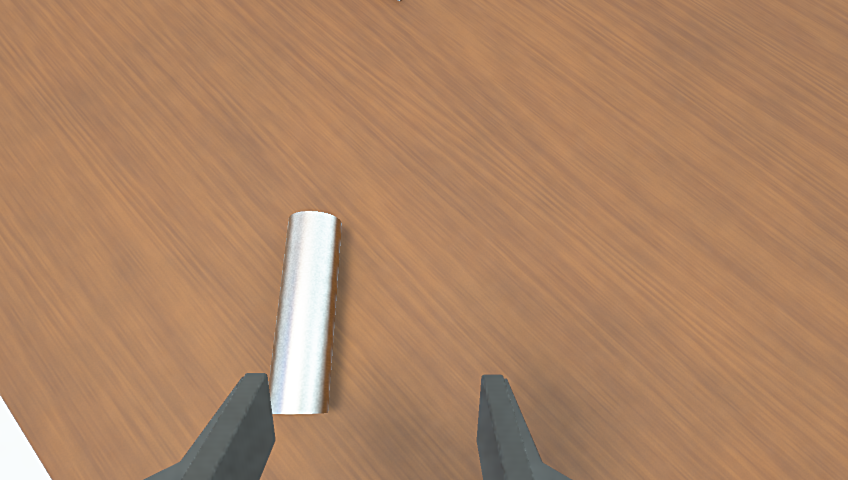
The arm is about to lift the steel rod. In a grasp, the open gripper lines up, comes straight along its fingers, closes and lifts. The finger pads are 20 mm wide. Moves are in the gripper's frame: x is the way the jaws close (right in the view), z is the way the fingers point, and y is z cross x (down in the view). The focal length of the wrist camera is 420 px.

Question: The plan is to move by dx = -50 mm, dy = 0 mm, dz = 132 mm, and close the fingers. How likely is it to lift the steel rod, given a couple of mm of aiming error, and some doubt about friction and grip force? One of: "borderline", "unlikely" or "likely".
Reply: unlikely

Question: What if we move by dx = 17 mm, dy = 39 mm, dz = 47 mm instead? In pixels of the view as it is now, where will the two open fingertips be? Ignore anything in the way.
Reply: (362, 403) and (498, 403)

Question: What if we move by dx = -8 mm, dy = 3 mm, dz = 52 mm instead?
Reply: (296, 318) and (439, 320)

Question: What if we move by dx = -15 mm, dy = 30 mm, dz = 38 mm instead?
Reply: (272, 399) and (419, 400)
